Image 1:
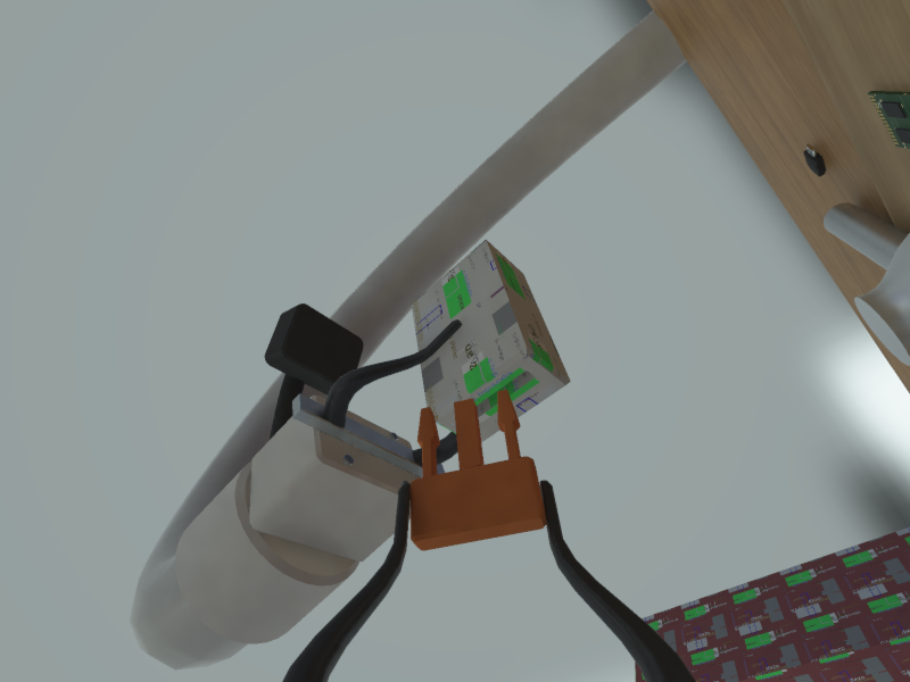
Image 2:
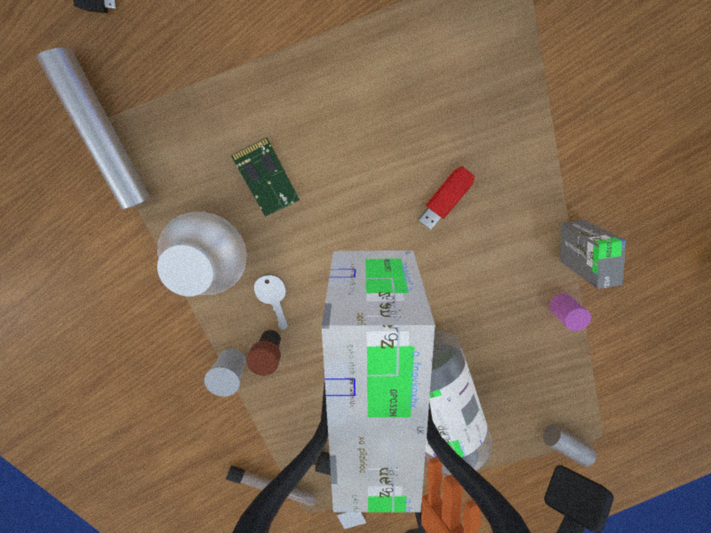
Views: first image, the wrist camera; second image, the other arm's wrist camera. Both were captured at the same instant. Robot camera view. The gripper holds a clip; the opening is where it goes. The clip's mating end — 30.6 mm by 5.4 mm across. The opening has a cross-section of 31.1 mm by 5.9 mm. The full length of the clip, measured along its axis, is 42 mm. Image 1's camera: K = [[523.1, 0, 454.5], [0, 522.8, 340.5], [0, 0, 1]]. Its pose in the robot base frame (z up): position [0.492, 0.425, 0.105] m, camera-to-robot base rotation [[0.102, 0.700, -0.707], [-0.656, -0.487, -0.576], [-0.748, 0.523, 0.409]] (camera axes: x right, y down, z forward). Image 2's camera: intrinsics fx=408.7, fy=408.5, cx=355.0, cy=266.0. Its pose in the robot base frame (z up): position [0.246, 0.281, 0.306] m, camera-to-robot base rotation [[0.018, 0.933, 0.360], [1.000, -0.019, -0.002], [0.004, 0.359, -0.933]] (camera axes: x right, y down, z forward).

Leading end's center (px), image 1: (465, 404)
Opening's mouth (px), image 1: (498, 396)
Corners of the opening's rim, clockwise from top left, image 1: (463, 415), (526, 370), (535, 377), (473, 421)
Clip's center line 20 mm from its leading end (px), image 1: (471, 460)
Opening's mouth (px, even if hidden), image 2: (383, 449)
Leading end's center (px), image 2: (452, 479)
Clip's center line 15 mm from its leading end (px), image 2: (451, 506)
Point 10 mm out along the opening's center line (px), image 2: (383, 467)
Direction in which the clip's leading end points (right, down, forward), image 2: [-0.04, -0.94, -0.33]
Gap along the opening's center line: 22.8 mm
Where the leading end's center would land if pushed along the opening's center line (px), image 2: (457, 440)
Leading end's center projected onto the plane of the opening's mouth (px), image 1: (454, 354)
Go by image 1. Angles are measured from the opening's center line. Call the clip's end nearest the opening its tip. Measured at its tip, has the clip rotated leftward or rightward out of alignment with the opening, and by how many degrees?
Rightward, 5.3°
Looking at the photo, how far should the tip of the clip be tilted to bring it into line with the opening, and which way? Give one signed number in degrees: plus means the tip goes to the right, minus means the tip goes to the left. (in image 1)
-5.3°
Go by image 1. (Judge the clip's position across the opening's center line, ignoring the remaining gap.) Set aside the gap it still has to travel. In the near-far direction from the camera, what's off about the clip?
It's too near the camera.
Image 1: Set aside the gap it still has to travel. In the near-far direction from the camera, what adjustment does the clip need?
Move it farther from the camera.
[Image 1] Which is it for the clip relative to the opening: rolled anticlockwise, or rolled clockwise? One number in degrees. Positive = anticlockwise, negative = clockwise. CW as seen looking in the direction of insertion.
-27.1
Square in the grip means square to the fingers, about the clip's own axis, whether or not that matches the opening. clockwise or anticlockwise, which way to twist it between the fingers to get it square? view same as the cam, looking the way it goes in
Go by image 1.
clockwise
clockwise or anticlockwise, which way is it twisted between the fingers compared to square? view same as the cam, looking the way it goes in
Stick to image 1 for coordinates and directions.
anticlockwise
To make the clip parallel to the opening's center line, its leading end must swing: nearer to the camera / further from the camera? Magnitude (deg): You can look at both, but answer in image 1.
1.7° further
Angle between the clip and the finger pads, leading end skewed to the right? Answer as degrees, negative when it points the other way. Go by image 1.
-3.0
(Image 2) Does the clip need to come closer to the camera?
Yes.
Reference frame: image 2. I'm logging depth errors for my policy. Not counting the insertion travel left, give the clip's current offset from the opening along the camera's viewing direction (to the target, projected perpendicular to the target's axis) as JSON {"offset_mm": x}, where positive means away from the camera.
{"offset_mm": 9.5}
